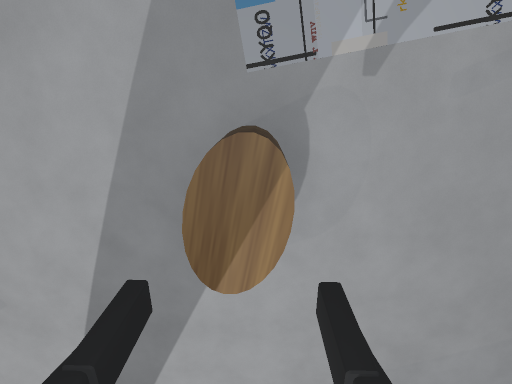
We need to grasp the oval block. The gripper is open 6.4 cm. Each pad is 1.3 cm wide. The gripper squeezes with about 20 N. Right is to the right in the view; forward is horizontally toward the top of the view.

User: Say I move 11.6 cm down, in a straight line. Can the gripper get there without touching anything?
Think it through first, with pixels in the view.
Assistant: Path of the gripper's tip: (233, 297) to (248, 195)
Height above the table: 12.8 cm to 1.2 cm
After 8.3 cm, a finger hits the oval block at (188, 220).
Answer: No.
